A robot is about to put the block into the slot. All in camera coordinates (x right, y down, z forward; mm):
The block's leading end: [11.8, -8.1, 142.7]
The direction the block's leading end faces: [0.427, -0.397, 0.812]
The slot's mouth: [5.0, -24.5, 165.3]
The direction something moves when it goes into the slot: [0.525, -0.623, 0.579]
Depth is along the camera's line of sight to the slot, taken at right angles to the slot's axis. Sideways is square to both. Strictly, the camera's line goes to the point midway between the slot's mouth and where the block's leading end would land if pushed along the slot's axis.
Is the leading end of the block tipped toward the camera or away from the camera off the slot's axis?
away
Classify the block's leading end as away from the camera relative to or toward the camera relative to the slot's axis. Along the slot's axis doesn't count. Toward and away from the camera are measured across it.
toward
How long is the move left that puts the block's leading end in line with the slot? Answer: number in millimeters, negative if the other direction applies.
15.3
